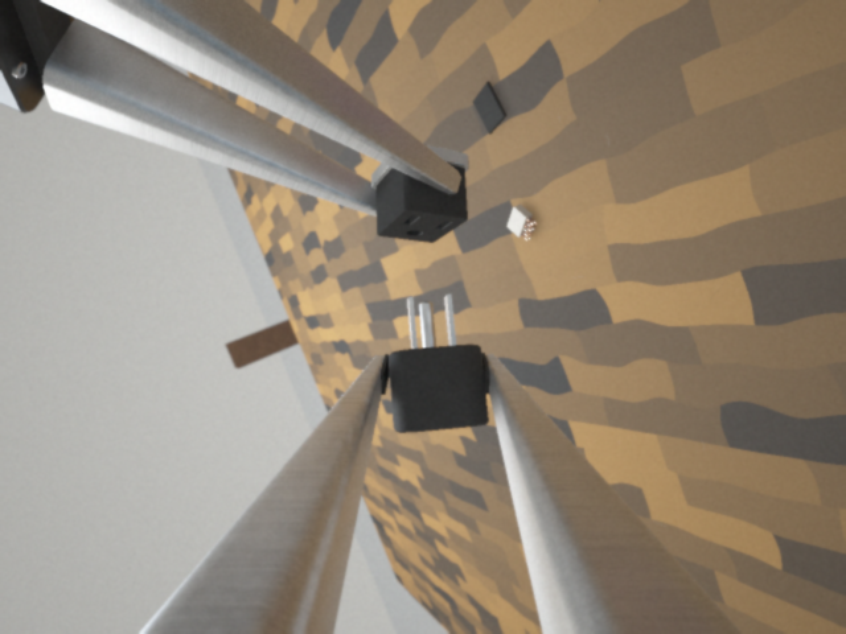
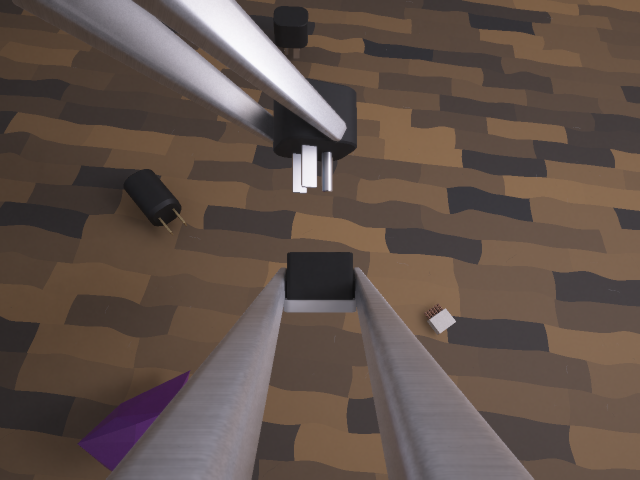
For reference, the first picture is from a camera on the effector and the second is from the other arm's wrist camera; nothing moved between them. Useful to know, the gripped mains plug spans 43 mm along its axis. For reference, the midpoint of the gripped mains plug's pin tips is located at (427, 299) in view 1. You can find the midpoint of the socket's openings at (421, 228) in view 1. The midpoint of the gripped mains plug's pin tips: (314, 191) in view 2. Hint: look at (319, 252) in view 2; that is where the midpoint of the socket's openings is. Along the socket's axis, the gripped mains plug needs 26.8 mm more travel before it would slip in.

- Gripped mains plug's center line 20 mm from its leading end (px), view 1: (432, 357)
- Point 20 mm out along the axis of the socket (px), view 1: (423, 282)
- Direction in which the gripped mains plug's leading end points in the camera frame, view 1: [-0.09, -0.98, 0.16]
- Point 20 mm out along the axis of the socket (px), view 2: (319, 206)
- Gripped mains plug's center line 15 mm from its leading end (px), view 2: (314, 158)
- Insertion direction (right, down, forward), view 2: [0.00, 1.00, -0.02]
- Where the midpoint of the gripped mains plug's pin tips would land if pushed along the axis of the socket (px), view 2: (314, 252)
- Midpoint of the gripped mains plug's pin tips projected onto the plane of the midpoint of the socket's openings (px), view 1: (424, 226)

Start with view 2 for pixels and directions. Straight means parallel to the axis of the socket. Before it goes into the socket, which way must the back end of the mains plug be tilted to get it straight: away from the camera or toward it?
The back end must be tilted 3° toward the camera.

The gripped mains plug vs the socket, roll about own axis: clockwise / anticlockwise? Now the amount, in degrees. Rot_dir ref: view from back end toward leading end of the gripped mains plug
22° anticlockwise

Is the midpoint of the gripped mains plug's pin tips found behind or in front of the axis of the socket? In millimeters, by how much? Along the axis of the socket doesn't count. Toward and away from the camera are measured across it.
0.2 mm behind

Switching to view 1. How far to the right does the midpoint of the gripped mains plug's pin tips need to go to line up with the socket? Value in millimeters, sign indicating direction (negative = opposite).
-1.2

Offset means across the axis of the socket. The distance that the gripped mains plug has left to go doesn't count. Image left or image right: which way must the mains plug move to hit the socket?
Image left
